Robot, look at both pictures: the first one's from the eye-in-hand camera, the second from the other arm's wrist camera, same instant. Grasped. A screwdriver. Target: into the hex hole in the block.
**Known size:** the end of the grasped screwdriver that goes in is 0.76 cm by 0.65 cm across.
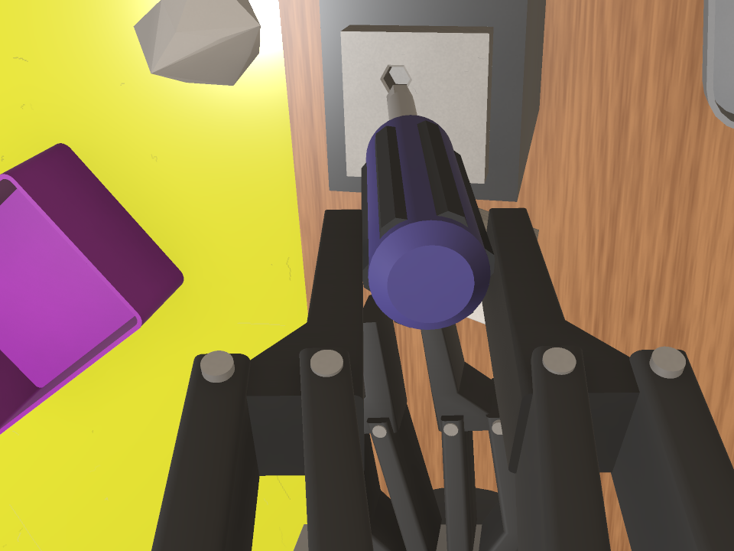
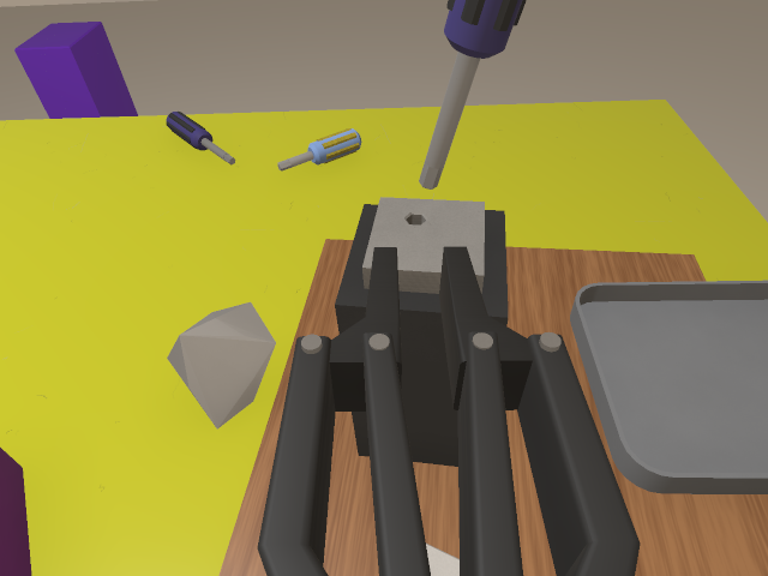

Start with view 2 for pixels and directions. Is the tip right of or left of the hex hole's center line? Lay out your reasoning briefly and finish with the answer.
Tip at (427, 184), hex hole at (416, 218)
Gap along the axis ≈ 17.0 mm
Pushed straight in, it lands at (427, 219)
Its miss has a component of 11.2 px right
Scale that way ≈ 2.42 px/mm
Offset = 11.2 / 2.42 = 4.6 mm
So: Right
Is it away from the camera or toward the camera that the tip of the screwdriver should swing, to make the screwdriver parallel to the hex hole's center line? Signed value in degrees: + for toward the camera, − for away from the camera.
1
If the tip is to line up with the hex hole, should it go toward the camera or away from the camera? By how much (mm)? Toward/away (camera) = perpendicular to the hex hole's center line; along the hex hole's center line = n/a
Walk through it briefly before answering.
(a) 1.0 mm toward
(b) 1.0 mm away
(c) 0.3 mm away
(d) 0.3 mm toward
View 2: tip at (427, 184), hex hole at (416, 218)
View 1: tip at (399, 95), hex hole at (396, 79)
Let g be the gap along the axis, d the offset away from view 2's camera, and s the offset to the right in view 2
s ≈ 4.6 mm
In view 2 it looks 13.0 mm out along the axis: 0.8 g + 0.6 d - 0.01 s = 13.0
In view 1 it looks 2.7 mm out along the axis: 0.31 g - 0.64 d - 0.7 s = 2.7
Solving: g = 17.1 mm, d = -1.0 mm
So: b
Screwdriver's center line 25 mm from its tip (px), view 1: (403, 119)
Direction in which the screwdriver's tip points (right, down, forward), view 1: [-0.01, -0.44, 0.90]
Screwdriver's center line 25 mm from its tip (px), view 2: (446, 127)
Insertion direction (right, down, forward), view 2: [0.04, 0.72, 0.70]
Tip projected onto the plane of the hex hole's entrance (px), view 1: (411, 81)
